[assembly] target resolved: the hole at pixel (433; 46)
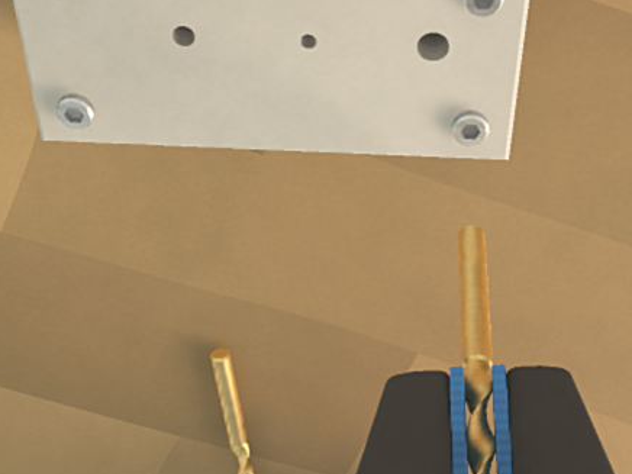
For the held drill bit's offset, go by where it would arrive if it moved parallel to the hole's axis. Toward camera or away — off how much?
23.4 mm away from the camera.
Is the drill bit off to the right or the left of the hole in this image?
The right
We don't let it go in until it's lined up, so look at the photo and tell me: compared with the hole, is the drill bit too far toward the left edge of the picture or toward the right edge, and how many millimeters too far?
Toward the right edge, 4.2 mm
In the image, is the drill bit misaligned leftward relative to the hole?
No
